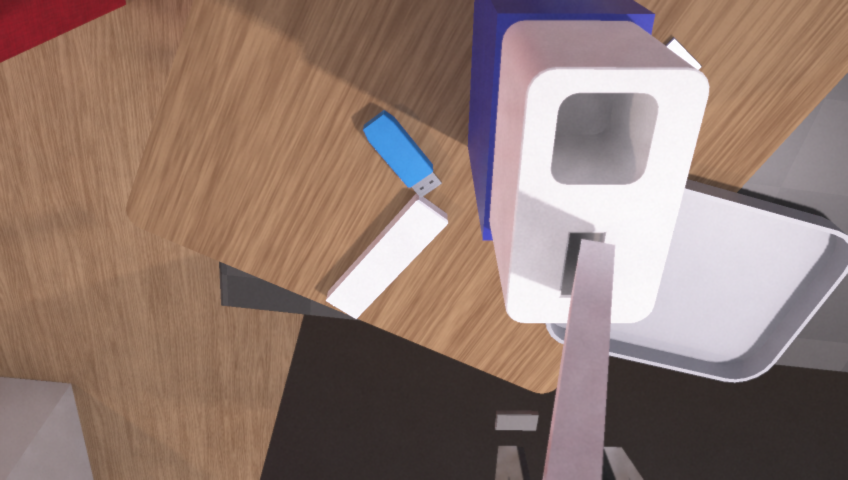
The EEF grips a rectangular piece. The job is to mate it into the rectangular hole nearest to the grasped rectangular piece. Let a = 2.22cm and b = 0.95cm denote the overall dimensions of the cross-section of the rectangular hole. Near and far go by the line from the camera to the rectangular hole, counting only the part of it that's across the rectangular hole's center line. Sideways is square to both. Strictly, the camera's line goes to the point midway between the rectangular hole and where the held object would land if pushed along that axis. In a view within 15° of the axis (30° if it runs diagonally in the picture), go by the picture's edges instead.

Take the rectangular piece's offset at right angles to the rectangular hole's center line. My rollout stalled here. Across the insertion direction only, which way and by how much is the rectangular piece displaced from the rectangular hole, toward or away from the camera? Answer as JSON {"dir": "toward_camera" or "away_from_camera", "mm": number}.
{"dir": "away_from_camera", "mm": 1.1}
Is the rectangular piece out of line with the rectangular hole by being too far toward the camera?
No
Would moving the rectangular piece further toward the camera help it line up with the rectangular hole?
Yes
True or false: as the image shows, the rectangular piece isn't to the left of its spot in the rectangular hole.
True
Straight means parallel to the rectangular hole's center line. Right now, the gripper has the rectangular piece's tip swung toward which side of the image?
Right
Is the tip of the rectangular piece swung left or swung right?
It's swung right.
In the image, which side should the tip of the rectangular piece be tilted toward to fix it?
Left
